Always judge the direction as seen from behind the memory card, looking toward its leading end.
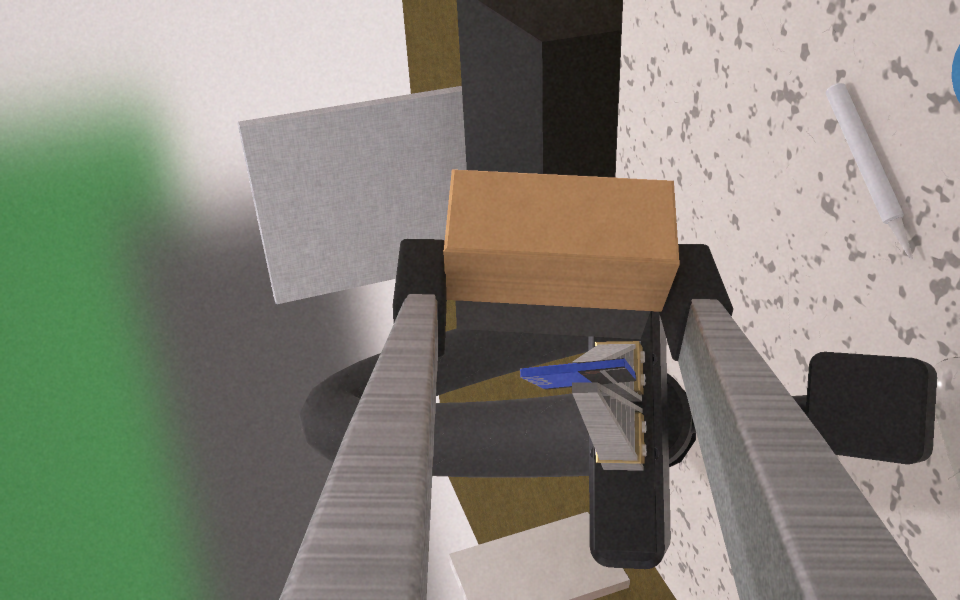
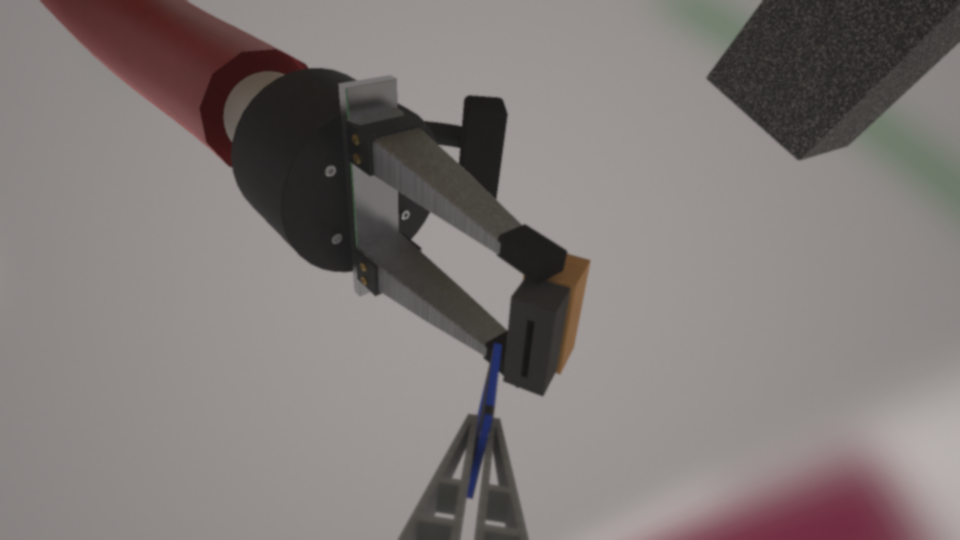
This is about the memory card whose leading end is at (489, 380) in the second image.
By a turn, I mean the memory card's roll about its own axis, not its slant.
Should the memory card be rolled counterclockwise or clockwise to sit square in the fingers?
Counterclockwise

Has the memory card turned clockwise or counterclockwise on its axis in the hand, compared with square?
Clockwise
